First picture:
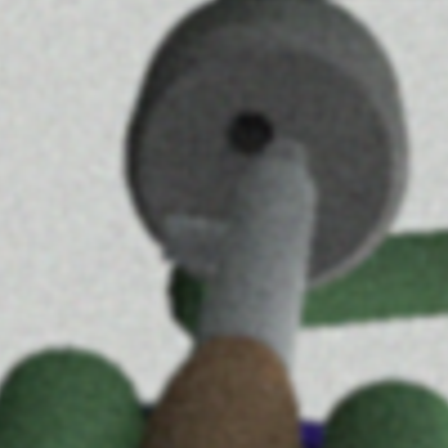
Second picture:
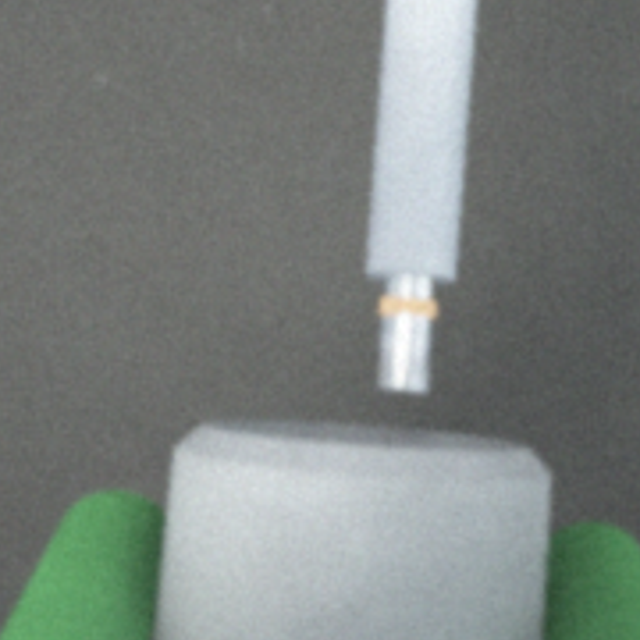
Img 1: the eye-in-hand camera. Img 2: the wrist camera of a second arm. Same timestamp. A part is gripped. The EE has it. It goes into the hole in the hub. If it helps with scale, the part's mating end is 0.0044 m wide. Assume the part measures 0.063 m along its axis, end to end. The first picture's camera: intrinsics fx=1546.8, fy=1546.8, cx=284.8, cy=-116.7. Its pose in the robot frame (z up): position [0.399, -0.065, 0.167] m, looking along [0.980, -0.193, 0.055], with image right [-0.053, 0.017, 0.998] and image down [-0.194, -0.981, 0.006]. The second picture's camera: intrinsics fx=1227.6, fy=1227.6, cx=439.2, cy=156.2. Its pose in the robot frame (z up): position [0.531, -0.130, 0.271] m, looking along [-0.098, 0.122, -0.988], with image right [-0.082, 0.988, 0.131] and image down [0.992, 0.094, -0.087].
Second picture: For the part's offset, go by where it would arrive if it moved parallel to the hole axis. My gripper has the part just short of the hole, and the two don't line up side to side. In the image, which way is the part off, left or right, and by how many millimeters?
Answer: Left, 0.9 mm
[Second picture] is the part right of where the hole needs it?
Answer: no
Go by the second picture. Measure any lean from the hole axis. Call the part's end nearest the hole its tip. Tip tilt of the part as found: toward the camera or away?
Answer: As found, the tip is tilted 4° toward the camera.
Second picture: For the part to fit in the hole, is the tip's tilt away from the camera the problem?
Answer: No
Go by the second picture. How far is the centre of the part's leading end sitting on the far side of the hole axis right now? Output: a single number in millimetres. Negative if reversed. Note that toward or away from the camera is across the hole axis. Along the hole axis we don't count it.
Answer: -3.7
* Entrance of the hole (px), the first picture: (249, 133)
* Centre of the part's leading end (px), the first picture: (284, 159)
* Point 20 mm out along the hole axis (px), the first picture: (240, 215)
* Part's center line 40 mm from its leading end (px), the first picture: (241, 360)
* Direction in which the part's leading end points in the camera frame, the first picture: [0.08, -0.18, 0.98]
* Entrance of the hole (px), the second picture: (409, 436)
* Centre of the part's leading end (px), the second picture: (401, 391)
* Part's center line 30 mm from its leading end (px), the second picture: (429, 23)
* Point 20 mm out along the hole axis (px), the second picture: (427, 188)
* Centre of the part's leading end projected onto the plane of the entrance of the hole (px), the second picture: (397, 438)
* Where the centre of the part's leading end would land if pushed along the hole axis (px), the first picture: (285, 146)
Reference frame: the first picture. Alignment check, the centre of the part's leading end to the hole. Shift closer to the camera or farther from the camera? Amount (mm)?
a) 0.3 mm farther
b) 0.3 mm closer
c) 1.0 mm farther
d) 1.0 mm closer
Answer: d
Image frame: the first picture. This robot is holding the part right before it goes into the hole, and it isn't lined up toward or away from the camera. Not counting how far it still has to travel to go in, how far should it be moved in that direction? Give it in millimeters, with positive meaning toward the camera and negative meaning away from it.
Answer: +1.0 mm
